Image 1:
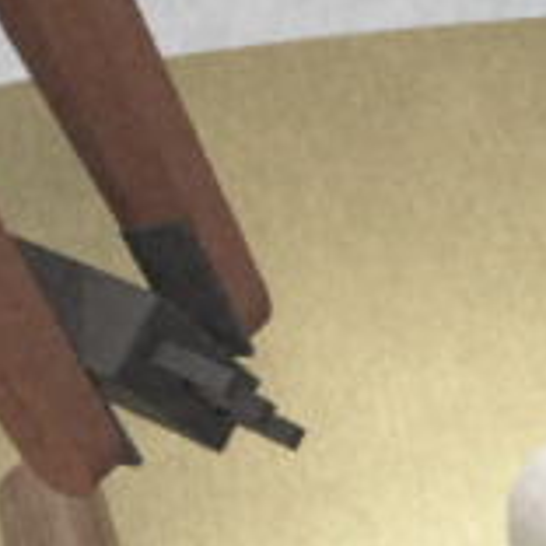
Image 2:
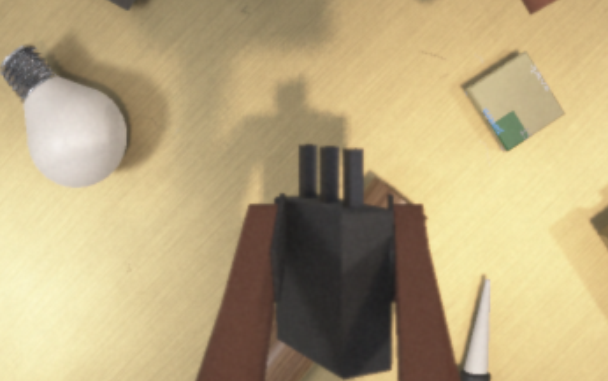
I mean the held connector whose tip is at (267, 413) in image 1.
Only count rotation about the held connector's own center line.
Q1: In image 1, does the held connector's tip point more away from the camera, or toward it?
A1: toward
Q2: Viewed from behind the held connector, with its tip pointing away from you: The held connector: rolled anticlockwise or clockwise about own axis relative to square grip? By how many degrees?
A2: 30 degrees clockwise
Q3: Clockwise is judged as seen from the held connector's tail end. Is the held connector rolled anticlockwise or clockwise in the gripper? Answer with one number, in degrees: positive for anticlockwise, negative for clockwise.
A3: -30
